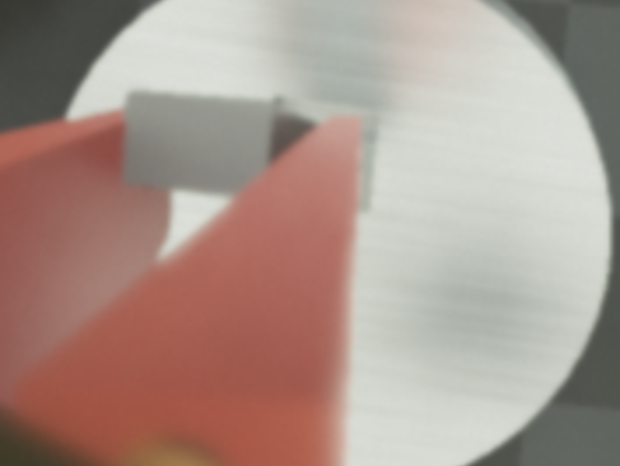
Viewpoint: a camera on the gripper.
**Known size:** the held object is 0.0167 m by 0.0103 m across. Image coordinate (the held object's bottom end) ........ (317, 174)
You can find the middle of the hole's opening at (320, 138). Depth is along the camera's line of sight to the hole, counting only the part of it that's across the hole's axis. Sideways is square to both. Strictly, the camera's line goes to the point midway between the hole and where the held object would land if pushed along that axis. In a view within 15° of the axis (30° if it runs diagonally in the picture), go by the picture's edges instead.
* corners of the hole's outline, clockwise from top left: (268, 94), (381, 111), (371, 181), (260, 164)
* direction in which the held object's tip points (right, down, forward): [0.19, 0.08, 0.98]
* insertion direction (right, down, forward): [0.05, -0.25, 0.97]
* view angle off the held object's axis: 15 deg
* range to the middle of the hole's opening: 21.2 cm
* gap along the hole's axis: 21.1 mm
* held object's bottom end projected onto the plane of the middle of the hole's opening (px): (333, 139)

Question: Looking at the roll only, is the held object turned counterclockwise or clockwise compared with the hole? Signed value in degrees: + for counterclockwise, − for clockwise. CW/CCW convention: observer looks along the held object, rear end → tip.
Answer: 5

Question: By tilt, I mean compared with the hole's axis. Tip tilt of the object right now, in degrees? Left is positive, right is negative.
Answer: -15°

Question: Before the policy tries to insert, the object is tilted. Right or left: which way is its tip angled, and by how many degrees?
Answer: Right, 15 degrees

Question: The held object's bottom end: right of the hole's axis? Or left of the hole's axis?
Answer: right

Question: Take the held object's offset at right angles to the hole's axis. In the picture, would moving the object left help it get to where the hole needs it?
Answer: Yes

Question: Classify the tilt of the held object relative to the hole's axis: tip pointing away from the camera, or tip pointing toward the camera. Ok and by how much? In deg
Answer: away, 14 deg

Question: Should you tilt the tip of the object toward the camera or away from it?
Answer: toward
